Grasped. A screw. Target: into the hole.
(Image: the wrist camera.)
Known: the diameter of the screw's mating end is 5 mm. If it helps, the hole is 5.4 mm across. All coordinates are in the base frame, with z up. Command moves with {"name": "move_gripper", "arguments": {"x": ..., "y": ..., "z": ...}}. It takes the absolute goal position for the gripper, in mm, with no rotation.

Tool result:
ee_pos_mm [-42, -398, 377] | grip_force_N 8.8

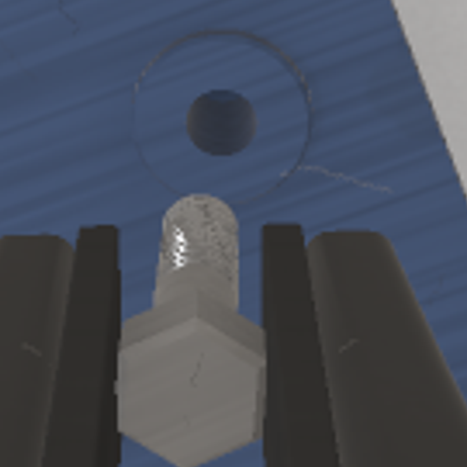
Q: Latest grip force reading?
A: 8.8 N
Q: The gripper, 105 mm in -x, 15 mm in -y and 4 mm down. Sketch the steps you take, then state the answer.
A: Now at [-42, -398, 377]
Move by [-105, -15, -4]
x: -42 - 105 = -147
y: -398 - 15 = -413
z: 377 - 4 = 373
So: {"name": "move_gripper", "arguments": {"x": -147, "y": -413, "z": 373}}
